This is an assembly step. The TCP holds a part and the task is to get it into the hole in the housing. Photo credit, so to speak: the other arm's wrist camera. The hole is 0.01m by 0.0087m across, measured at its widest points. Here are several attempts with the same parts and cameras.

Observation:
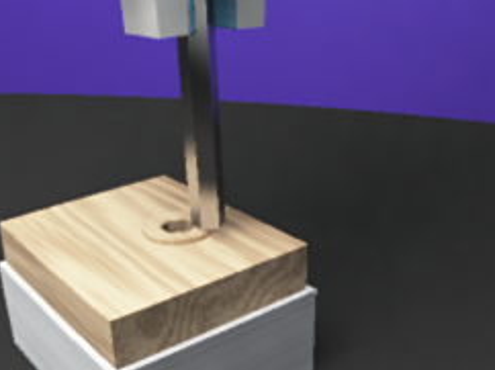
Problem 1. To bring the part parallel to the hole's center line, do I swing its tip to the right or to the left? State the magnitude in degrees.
Left, 2°
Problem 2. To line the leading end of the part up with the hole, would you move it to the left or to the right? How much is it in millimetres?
Left, 8.3 mm
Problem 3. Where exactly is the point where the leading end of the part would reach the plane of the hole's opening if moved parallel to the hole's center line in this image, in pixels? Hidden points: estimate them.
(208, 226)
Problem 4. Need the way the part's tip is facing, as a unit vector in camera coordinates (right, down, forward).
[0.02, 0.85, 0.52]

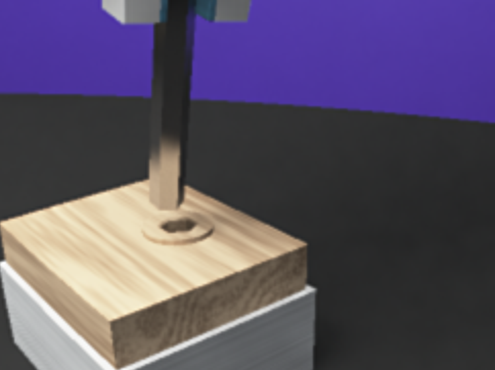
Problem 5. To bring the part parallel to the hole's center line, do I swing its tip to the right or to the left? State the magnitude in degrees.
Right, 4°
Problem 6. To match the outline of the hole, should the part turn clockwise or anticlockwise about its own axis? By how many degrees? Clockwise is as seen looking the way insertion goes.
Clockwise, 1°
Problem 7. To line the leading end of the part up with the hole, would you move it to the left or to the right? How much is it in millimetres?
Right, 2.6 mm
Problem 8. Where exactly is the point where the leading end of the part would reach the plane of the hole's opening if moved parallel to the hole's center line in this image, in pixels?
(168, 227)
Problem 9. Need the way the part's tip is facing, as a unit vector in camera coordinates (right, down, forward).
[-0.12, 0.76, 0.64]

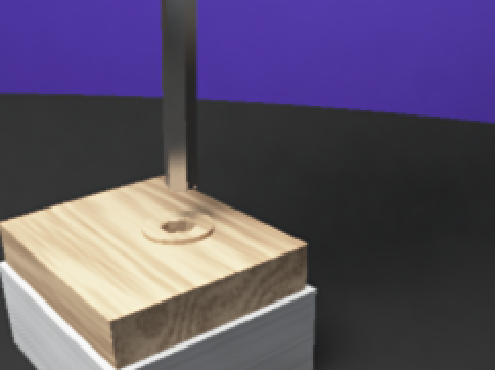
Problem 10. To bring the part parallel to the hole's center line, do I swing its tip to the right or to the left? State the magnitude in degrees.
Right, 1°
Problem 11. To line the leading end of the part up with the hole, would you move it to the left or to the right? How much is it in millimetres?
Left, 1.5 mm
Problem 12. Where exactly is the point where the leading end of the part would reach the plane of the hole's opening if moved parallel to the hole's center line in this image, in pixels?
(182, 216)
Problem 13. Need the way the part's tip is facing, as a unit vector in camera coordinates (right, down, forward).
[-0.03, 0.88, 0.47]

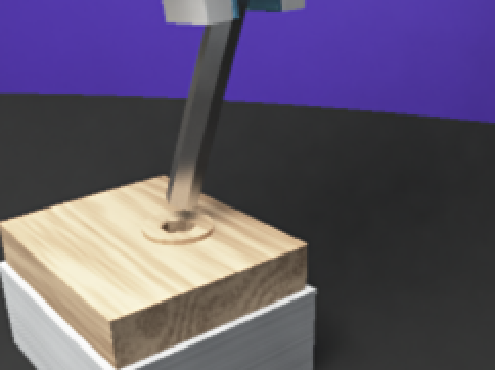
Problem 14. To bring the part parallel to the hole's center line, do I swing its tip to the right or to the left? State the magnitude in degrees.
Right, 15°
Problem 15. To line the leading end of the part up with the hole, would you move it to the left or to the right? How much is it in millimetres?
Left, 1.1 mm
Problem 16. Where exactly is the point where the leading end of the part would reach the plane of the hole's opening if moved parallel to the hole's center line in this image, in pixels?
(181, 215)
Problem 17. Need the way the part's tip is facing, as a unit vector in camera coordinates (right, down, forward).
[-0.26, 0.86, 0.44]

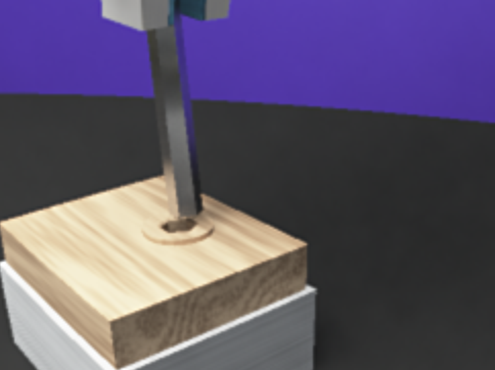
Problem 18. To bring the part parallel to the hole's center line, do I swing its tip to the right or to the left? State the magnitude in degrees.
Left, 4°
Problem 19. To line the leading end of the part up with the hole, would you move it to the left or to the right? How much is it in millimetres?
Left, 2.6 mm
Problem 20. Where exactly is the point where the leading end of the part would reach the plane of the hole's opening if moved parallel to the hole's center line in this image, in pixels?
(187, 221)
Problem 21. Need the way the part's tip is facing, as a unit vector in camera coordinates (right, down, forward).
[0.09, 0.94, 0.33]

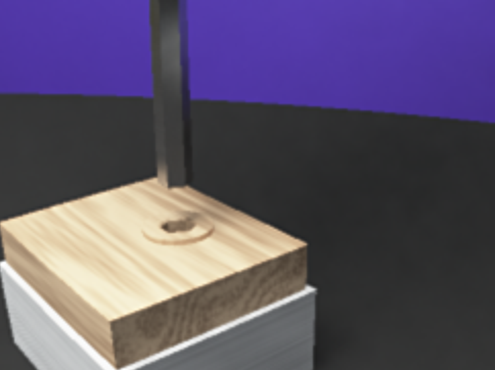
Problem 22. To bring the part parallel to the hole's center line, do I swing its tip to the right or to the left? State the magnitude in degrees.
0°
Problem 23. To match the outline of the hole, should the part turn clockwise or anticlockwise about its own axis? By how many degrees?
0°
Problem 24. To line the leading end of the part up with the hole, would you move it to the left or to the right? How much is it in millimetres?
0.0 mm
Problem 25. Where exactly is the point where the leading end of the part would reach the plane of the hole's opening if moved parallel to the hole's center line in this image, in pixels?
(177, 224)
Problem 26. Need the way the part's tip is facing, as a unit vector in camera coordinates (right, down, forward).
[0.00, 0.90, 0.44]

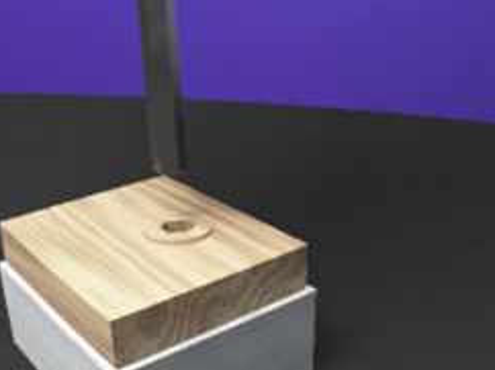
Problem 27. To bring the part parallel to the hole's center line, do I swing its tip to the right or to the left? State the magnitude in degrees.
Left, 2°
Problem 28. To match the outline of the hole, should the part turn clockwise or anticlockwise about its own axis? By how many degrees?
Anticlockwise, 2°
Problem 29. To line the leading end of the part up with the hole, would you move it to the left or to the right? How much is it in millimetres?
Right, 1.2 mm
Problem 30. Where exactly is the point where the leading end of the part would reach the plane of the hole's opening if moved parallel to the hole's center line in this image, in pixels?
(173, 222)
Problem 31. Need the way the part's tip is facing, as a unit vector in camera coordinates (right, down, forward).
[0.03, 0.89, 0.45]

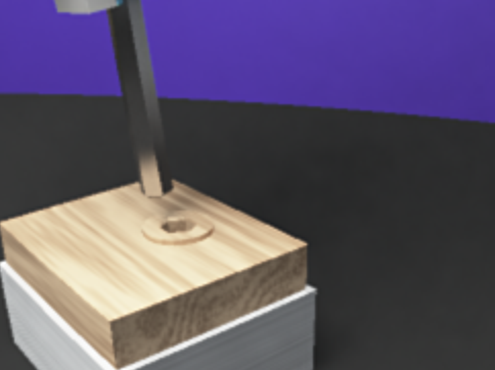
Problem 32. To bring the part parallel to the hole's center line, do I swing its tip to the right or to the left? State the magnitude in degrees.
Left, 7°
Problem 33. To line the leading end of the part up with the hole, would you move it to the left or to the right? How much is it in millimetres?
Right, 4.9 mm
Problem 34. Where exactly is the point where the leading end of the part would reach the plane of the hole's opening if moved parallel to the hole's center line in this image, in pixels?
(159, 216)
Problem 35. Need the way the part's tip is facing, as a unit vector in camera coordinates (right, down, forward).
[0.11, 0.87, 0.48]
